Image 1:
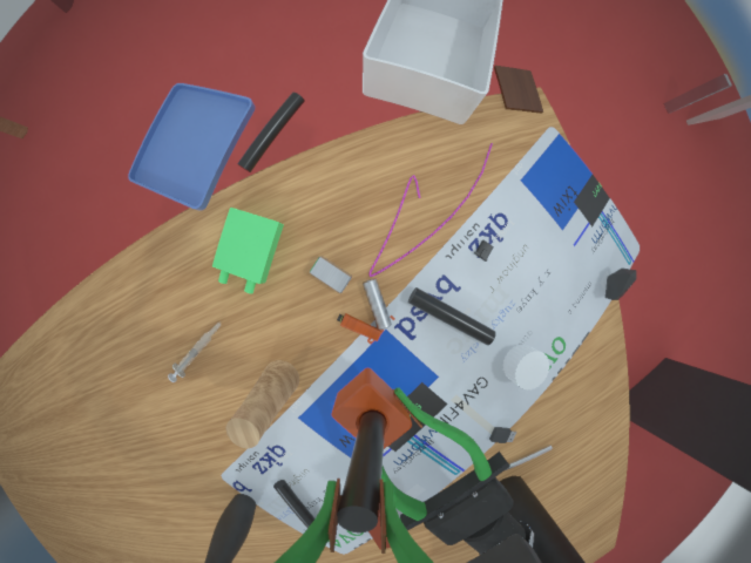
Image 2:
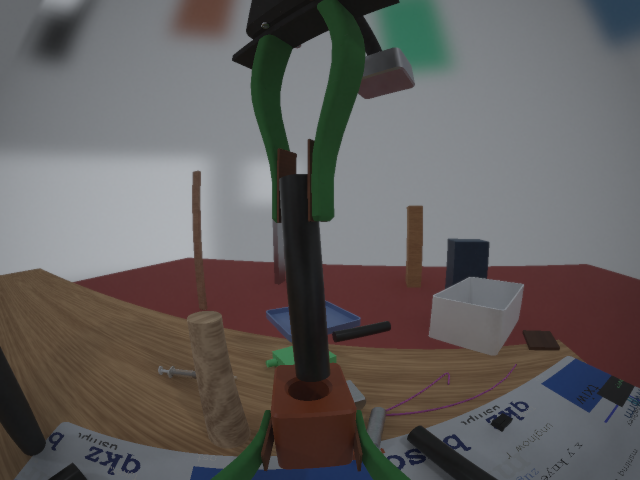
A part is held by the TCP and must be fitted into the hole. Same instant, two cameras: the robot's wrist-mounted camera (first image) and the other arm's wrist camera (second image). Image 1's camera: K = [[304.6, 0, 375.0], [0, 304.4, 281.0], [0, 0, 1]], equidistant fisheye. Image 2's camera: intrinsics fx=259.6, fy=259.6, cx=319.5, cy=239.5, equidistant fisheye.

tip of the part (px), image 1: (372, 423)
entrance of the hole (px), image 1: (372, 423)
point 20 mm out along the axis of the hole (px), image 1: (372, 437)
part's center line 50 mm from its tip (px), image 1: (365, 465)
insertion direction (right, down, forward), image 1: [-0.01, -0.01, 1.00]
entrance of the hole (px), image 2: (308, 387)
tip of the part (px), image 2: (313, 373)
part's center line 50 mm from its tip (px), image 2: (304, 271)
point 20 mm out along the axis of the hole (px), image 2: (307, 351)
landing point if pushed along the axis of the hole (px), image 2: (313, 383)
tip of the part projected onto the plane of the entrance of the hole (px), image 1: (372, 419)
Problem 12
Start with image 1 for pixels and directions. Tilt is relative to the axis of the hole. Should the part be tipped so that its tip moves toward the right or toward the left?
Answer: Its tip should move toward the left.
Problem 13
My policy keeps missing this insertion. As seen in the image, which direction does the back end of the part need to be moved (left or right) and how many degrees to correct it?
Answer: Right, 4 degrees
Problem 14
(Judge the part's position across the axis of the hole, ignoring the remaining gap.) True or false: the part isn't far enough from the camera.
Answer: True
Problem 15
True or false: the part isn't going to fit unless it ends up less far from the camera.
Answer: False
